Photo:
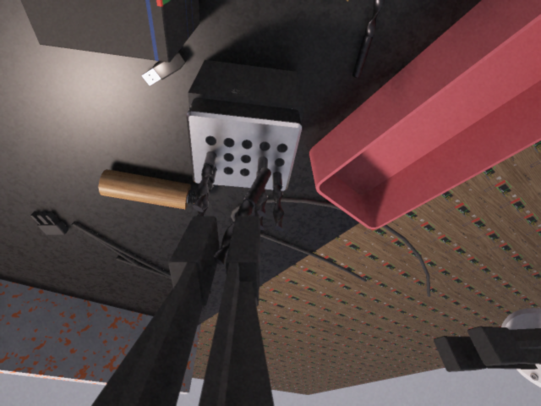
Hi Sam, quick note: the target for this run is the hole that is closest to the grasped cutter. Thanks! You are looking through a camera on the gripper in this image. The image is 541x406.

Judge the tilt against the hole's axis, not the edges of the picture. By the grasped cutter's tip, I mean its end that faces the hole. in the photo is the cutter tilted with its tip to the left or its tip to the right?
right

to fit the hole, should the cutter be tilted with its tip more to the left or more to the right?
left

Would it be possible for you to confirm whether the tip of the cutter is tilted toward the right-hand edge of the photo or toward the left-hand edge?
It is tilted toward the right-hand edge.

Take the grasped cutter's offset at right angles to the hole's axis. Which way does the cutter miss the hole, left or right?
right

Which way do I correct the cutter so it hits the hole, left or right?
left

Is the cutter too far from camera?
Yes

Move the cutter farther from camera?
No
